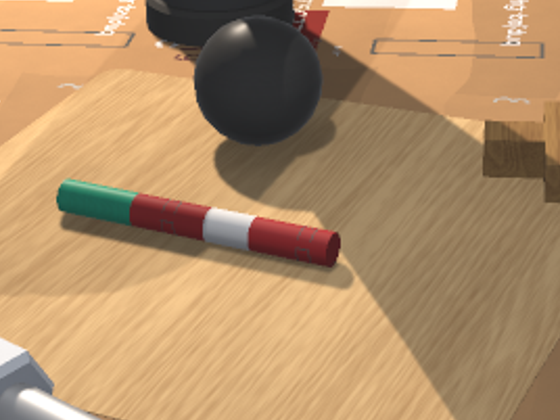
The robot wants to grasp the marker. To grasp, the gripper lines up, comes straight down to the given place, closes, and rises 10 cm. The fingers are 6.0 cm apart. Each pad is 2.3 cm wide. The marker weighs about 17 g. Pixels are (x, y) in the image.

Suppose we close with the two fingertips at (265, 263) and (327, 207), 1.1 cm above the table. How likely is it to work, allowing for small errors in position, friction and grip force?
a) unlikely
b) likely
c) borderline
c
